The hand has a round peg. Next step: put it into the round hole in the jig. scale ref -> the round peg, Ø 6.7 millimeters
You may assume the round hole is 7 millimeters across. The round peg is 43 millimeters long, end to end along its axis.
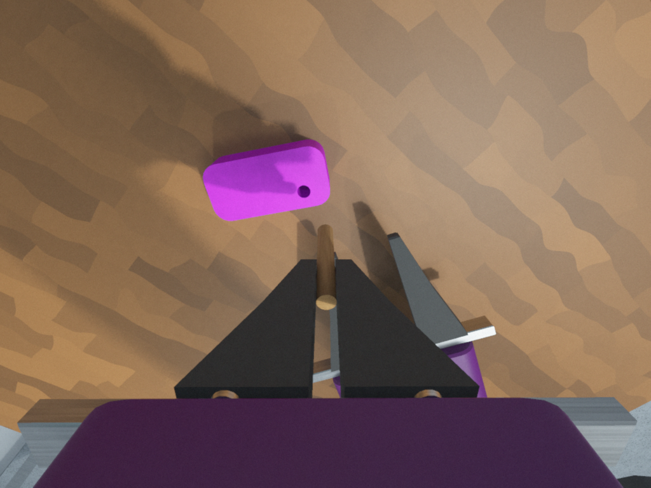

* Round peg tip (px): [325, 231]
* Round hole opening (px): [303, 191]
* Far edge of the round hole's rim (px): [303, 198]
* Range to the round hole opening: 17.9 cm
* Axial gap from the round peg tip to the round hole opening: 38.5 mm
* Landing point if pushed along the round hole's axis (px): [324, 199]
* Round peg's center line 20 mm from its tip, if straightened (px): [325, 254]
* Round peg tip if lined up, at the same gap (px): [299, 221]
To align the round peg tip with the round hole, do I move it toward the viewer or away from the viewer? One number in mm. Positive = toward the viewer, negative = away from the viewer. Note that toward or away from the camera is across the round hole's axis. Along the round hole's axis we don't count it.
3.5
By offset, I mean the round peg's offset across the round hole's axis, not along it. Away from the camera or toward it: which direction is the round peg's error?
Away from the camera.
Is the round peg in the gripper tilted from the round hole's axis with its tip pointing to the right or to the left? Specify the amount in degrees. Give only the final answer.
Left, 1°
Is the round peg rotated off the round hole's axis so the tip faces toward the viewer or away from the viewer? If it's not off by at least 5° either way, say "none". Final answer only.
Toward
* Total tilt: 7°
